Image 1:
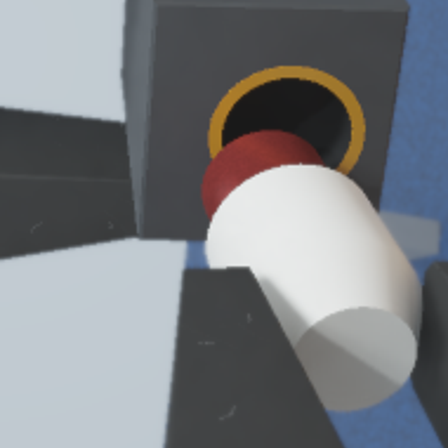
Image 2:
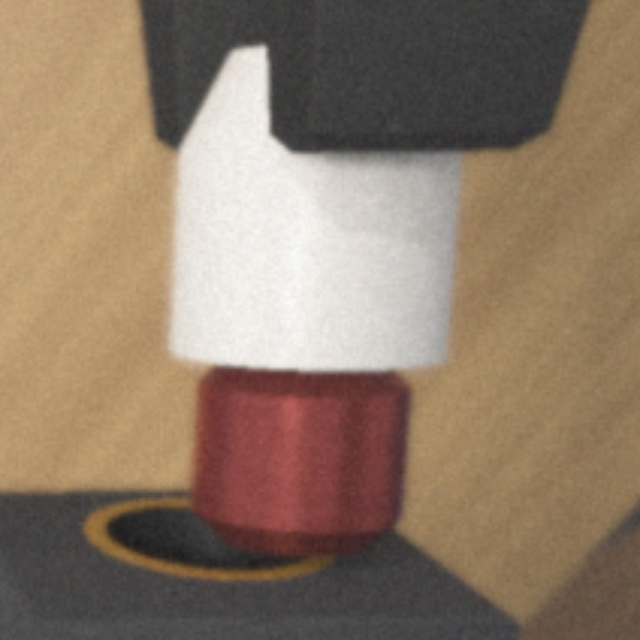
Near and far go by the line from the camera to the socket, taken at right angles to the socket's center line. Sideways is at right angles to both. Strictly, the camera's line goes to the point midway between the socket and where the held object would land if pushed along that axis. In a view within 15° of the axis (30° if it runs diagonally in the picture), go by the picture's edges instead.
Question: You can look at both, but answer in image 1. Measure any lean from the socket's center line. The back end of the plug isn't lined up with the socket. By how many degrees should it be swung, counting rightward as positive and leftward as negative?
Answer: -6°
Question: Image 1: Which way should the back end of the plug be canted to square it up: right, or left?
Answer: It should be canted left.
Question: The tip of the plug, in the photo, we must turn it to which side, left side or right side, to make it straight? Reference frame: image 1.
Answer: right
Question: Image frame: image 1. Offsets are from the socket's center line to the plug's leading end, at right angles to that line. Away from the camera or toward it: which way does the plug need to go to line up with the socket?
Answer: toward
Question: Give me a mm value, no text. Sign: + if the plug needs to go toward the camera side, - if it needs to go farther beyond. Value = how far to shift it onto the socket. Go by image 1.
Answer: 4
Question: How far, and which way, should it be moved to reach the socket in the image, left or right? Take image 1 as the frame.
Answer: 5 mm right
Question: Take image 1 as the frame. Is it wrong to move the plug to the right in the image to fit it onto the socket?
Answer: No
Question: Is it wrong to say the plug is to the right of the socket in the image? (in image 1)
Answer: Yes
